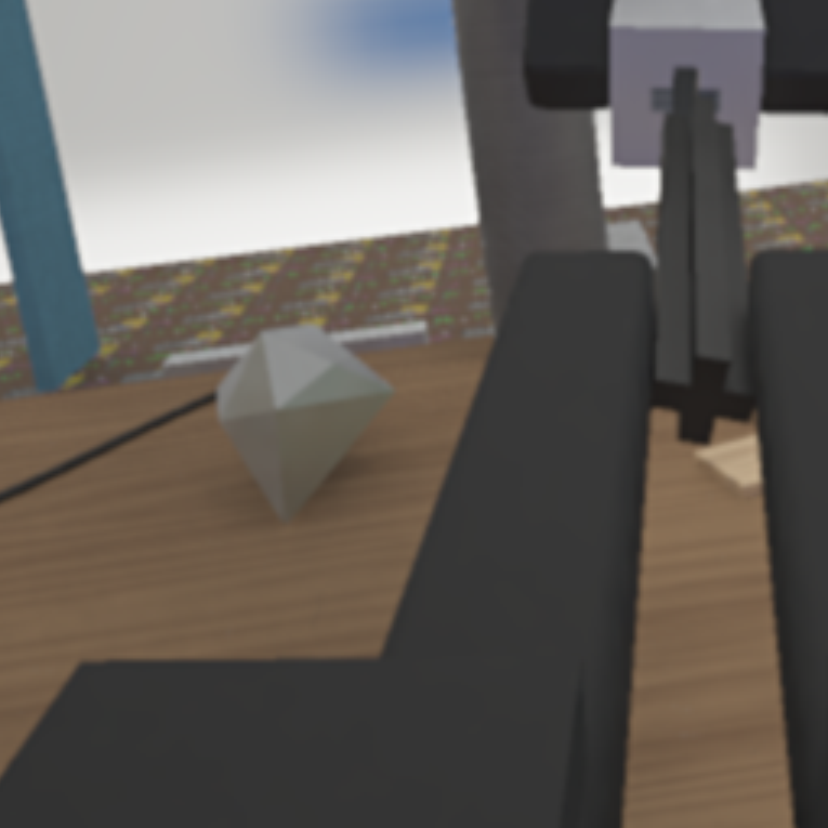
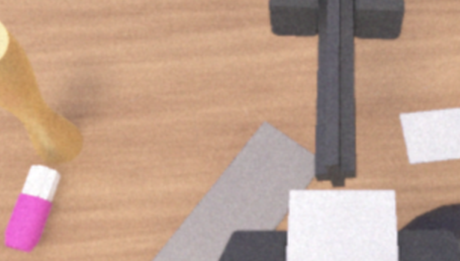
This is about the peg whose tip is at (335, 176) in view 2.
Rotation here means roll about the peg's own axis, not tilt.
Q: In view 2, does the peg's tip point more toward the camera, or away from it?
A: toward
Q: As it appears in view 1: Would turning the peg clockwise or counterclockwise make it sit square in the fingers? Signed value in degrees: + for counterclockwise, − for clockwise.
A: 12
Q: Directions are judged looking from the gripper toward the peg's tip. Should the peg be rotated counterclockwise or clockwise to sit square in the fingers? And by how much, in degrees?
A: counterclockwise, 12°
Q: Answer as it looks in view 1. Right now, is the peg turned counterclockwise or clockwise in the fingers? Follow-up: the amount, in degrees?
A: clockwise, 12°
